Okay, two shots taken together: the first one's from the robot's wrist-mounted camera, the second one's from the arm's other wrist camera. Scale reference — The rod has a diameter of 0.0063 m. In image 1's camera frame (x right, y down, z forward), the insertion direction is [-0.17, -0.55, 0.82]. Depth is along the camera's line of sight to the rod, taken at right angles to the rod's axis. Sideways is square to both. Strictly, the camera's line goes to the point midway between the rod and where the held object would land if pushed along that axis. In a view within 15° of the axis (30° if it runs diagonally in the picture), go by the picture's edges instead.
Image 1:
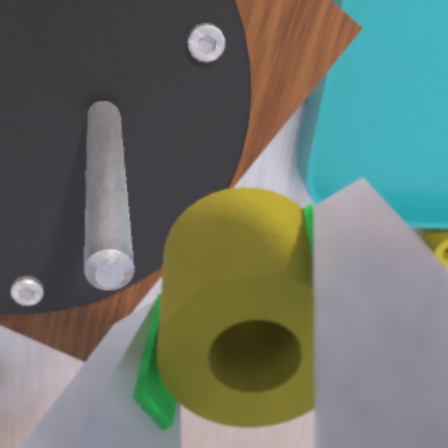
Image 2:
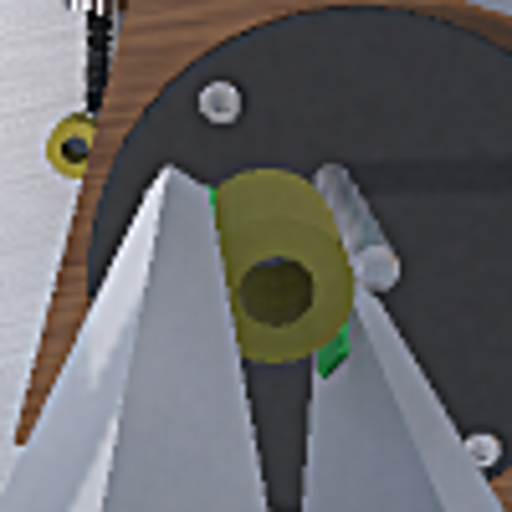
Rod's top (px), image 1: [109, 275]
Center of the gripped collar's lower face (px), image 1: [243, 257]
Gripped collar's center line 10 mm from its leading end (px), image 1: [250, 316]
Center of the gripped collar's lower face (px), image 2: [264, 235]
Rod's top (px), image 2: [377, 271]
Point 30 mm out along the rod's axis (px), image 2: [418, 354]
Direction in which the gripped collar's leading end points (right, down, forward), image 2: [-0.07, -0.38, 0.92]
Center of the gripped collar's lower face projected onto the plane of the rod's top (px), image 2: [258, 204]
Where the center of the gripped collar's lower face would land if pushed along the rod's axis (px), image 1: [220, 189]
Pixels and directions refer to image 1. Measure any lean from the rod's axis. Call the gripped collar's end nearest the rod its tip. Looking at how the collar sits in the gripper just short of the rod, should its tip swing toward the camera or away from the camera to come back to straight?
Its tip should swing 2° toward the camera.
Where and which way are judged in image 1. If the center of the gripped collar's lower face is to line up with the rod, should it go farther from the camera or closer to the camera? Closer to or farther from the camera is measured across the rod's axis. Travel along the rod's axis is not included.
Farther
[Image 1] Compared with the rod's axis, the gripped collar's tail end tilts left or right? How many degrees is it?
7° left
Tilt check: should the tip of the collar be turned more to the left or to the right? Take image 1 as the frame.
left
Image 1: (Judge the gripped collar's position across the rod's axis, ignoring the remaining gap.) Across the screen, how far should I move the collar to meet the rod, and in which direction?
15 mm to the left
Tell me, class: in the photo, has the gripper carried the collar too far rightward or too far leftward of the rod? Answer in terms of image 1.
It has carried it too far rightward.
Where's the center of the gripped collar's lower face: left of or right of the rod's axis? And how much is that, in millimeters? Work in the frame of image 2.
11 mm left
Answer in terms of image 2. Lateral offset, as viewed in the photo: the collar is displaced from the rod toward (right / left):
Left
